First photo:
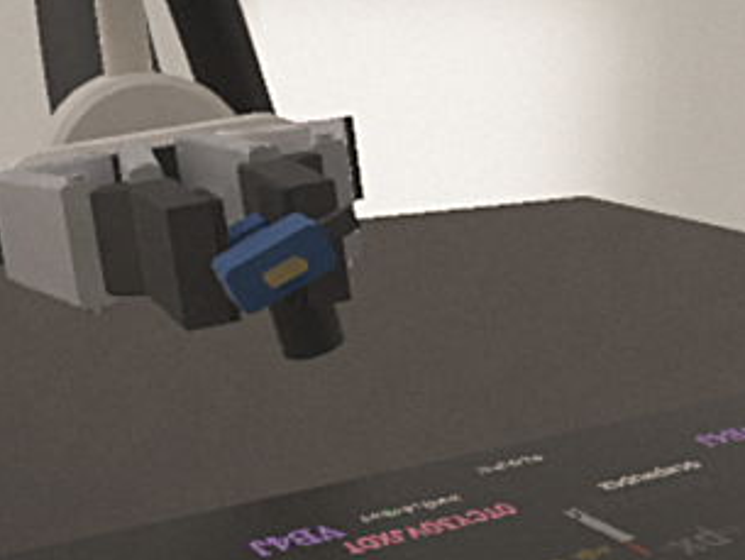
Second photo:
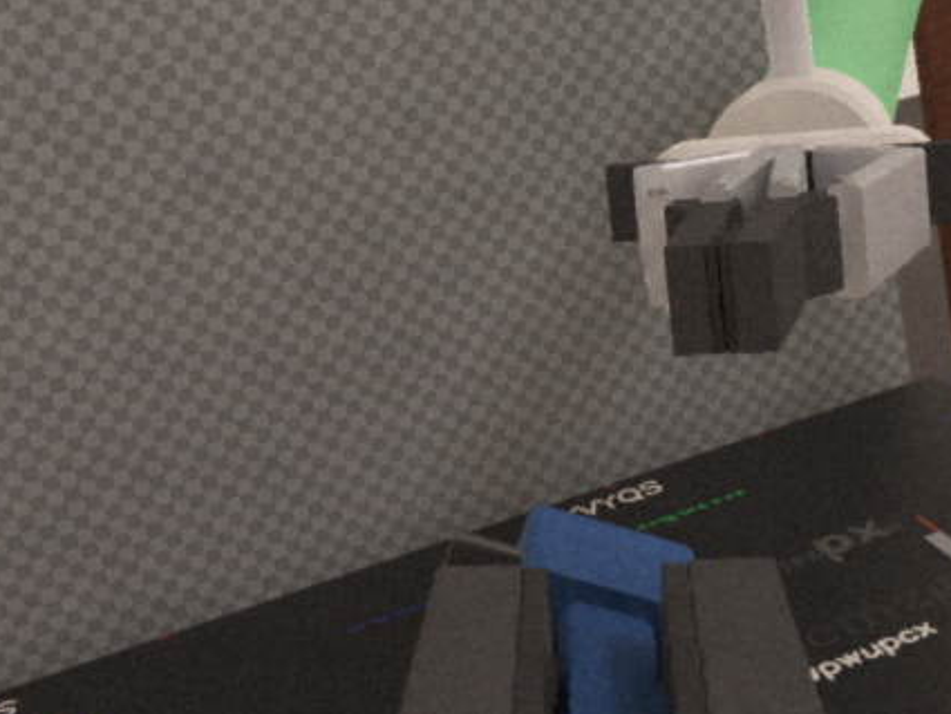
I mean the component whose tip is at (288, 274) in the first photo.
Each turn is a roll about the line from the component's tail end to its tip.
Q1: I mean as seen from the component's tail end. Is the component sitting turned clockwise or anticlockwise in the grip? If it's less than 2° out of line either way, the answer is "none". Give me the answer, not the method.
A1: Clockwise
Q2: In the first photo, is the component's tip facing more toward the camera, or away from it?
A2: Toward
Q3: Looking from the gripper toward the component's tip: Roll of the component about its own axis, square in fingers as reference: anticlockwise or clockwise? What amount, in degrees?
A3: 20° clockwise
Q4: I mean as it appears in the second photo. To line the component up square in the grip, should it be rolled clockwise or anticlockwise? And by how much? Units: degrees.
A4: 20° anticlockwise
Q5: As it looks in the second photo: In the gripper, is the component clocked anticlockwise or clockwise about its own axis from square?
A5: Clockwise
